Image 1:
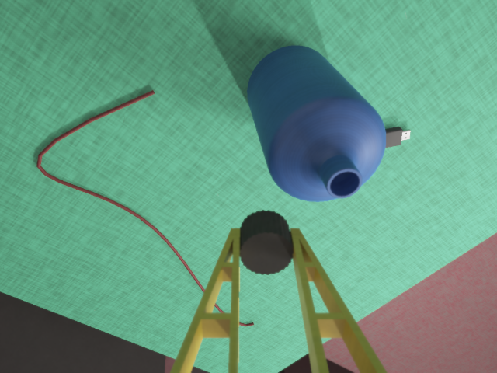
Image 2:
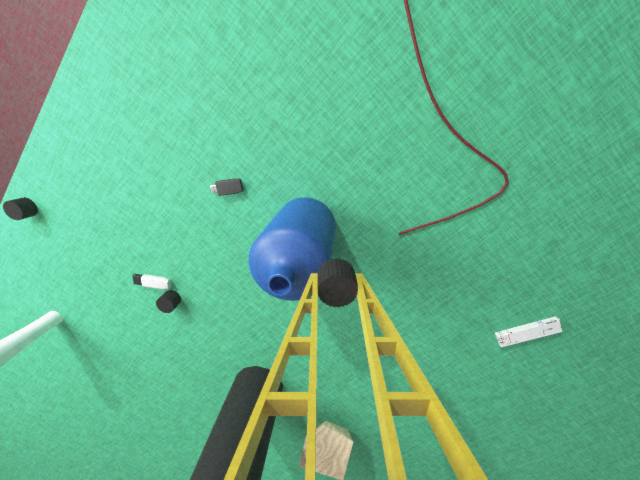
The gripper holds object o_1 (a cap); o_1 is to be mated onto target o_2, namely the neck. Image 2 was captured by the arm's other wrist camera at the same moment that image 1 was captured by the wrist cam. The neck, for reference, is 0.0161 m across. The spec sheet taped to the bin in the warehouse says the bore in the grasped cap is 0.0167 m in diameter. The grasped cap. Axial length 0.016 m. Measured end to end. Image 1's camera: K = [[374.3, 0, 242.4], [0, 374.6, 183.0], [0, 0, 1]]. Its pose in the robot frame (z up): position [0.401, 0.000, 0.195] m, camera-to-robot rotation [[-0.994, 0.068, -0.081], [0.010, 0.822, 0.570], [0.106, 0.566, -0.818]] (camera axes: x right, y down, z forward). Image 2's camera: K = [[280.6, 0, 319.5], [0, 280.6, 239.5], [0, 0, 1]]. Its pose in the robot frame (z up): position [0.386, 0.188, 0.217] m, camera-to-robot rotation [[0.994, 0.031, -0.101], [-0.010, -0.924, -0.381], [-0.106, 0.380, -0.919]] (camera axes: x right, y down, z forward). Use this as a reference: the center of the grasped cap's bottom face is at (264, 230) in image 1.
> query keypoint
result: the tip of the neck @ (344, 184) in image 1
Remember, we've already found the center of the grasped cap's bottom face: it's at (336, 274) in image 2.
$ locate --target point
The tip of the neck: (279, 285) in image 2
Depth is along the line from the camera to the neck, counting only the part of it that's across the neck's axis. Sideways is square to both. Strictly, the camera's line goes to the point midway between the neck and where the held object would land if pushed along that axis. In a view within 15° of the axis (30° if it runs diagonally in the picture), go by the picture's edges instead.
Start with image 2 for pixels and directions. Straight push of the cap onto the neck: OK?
No. Tilt the cap's tail end 7° left and 4° to the near side, pivoting on its leading end. Move the cap 30.9 mm left and 24.5 mm to the far side. Then push it straight on.
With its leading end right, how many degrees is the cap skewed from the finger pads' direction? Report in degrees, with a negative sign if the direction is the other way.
0
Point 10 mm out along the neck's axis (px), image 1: (352, 197)
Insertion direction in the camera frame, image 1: [-0.11, -0.57, 0.82]
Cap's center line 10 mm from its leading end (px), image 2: (337, 284)
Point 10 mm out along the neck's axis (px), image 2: (275, 294)
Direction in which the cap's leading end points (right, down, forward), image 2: [0.00, -0.48, 0.88]
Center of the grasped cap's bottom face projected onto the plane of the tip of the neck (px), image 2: (336, 266)
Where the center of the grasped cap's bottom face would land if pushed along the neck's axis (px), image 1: (261, 217)
